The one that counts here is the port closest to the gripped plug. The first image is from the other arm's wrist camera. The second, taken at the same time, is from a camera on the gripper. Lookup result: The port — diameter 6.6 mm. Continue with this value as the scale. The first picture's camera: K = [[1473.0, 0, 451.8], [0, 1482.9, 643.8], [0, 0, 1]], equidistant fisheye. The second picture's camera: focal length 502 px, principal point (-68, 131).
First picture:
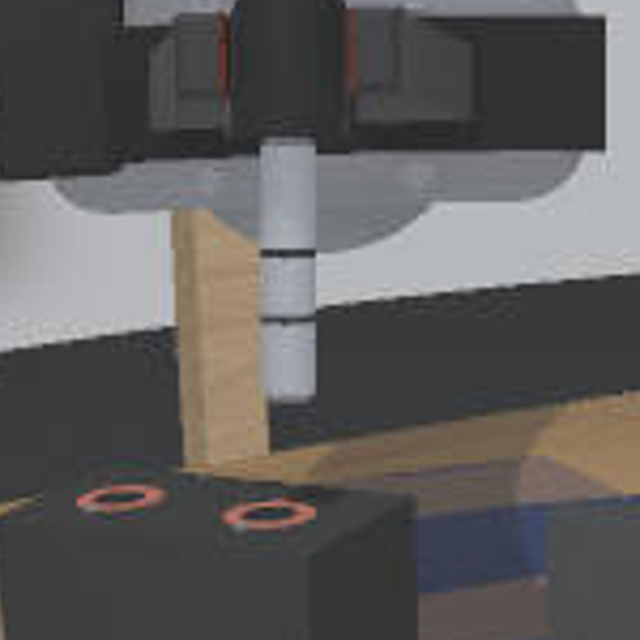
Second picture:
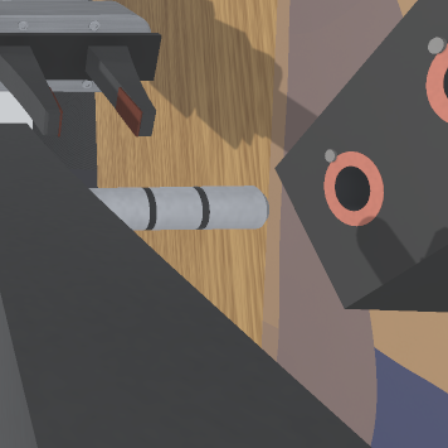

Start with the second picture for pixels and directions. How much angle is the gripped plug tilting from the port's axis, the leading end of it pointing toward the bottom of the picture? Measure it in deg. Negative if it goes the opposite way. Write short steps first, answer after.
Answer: Leading end at (260, 207)
20 mm back along its center line: (124, 208)
If it were straight, that would be at (124, 203)
The difference has a component of 5.5 px toward the bottom of the picture
At about 6.73 px/mm, that's 5.5 / 6.73 = 0.8 mm
Its rear end leans asin(0.8 / 20) = 2° that way, so its leading end points toward the top of the picture
=> -2
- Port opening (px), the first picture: (269, 514)
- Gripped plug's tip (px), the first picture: (288, 398)
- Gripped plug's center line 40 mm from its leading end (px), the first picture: (289, 49)
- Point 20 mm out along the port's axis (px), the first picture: (260, 345)
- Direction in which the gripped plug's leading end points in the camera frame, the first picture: [-0.02, 0.94, 0.34]
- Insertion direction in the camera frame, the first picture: [0.02, 0.93, 0.36]
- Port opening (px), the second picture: (352, 188)
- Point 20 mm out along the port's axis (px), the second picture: (214, 185)
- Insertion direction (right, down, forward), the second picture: [1.00, 0.02, -0.03]
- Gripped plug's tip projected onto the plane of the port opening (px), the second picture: (352, 209)
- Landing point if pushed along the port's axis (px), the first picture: (294, 510)
